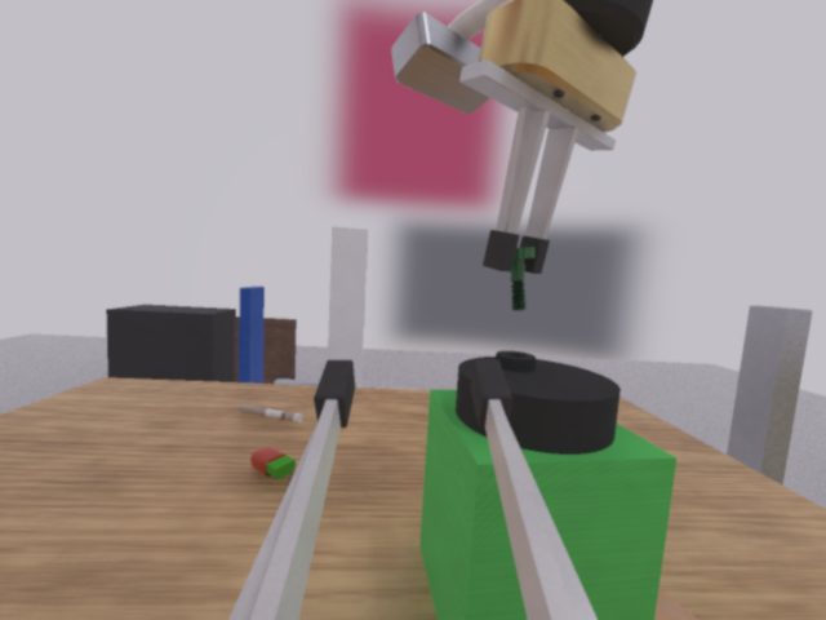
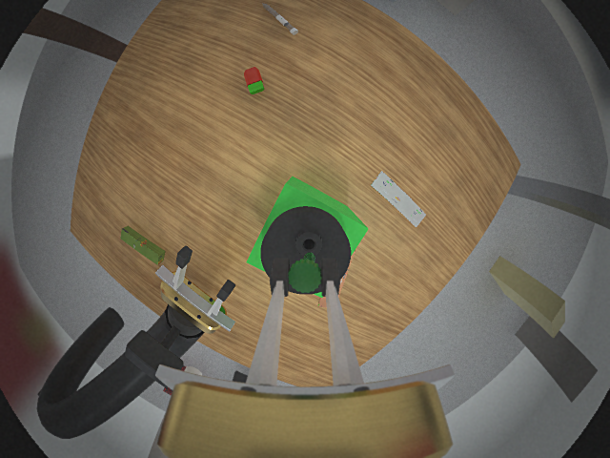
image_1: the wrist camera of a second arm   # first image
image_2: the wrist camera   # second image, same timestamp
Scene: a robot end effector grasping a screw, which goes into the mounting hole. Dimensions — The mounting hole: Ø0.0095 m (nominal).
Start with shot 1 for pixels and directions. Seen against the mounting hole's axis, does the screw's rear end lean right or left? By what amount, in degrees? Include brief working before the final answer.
Tip at (518, 309)
30 mm back along its center line: (516, 255)
If it were straight, that would be at (523, 255)
The difference has a component of 7.3 px left
At about 1.91 px/mm, that's 7.3 / 1.91 = 3.8 mm
Its rear end leans asin(3.8 / 30) = 7° that way, so its tip points right
=> 7° left

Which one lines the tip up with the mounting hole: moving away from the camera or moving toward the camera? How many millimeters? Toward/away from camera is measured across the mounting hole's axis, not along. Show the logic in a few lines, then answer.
Shot 1: tip at (518, 309), mounting hole at (515, 354)
Shot 2: tip at (309, 257), mounting hole at (309, 244)
Let g be the gap along the axis, d the offset away from shot 1's camera, and s the offset to the right in shot 1
s ≈ -0.5 mm
In shot 1 it looks 24.8 mm out along the axis: 0.98 g + 0.2 d = 24.8
In shot 2 it looks 0.1 mm across the axis (right is positive): 0.85 d + 0.53 s = 0.1
Solving: g = 25.2 mm, d = 0.4 mm
=> 0.4 mm toward

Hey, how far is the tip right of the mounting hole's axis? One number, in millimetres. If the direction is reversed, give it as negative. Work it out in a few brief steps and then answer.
Tip at (518, 309), mounting hole at (515, 354)
Gap along the axis ≈ 25.2 mm
Pushed straight in, it lands at (515, 354)
Its miss has a component of 0.9 px left
Scale that way ≈ 1.86 px/mm
Offset = 0.9 / 1.86 = 0.5 mm
=> -0.5
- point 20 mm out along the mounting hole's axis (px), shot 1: (519, 319)
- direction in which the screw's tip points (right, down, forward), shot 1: [0.08, 0.99, 0.11]
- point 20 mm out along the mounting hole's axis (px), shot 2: (309, 255)
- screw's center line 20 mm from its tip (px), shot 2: (306, 268)
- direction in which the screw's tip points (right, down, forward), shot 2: [0.11, -0.22, 0.97]
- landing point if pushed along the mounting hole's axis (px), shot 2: (309, 244)

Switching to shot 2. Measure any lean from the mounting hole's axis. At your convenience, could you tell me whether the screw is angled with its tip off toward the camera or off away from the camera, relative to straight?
Away

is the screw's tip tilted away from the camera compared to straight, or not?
yes
